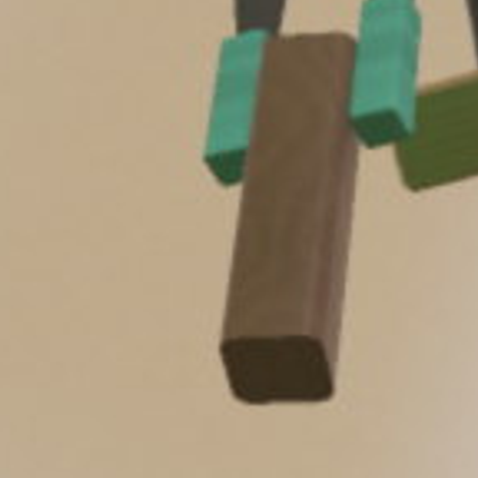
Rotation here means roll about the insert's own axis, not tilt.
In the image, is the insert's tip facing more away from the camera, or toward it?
toward

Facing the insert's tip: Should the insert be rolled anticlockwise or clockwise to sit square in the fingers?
anticlockwise

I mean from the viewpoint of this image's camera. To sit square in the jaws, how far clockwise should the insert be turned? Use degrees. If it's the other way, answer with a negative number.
-16

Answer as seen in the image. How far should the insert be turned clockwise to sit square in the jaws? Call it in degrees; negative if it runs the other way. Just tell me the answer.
-16
